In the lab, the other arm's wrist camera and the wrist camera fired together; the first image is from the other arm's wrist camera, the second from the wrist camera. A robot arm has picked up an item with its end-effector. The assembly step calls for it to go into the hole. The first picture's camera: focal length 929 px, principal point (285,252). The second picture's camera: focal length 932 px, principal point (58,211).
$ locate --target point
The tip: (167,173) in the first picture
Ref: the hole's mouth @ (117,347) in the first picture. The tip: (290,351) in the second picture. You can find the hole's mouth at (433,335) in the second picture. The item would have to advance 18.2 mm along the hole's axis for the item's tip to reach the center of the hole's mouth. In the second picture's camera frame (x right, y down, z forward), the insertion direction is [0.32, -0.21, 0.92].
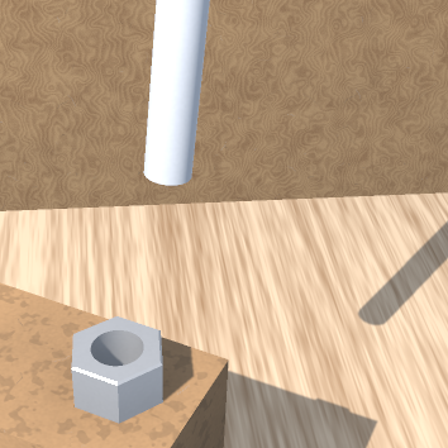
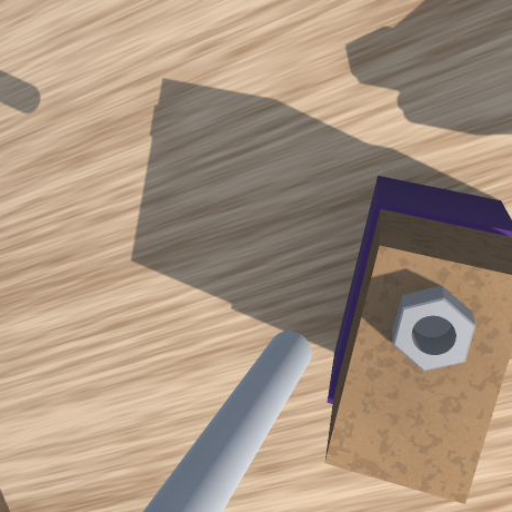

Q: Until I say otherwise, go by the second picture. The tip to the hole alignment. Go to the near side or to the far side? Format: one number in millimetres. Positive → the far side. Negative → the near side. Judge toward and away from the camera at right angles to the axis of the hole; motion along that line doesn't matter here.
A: -0.4
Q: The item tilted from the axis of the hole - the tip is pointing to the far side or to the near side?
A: far side
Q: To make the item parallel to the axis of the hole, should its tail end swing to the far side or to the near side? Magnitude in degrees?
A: far side, 3°
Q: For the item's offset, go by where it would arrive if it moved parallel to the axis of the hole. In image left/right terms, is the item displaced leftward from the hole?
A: Yes
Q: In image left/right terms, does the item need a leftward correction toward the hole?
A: No
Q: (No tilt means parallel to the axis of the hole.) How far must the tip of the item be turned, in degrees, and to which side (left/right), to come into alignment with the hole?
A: 6 degrees, left
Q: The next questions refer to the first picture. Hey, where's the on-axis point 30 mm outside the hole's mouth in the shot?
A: (111,204)
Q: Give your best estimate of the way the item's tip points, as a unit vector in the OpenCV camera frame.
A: [-0.14, 0.84, 0.52]
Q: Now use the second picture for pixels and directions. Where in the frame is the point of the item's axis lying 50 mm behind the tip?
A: (230,441)
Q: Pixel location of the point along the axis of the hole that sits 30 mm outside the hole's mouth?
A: (440,388)
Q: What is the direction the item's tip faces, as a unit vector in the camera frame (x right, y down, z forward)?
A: [0.42, -0.16, 0.89]
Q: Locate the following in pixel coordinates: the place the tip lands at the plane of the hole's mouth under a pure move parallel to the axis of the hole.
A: (297,323)
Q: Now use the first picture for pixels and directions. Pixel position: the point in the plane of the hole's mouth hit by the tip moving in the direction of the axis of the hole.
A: (167,251)
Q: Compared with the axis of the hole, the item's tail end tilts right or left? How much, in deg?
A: right, 4°
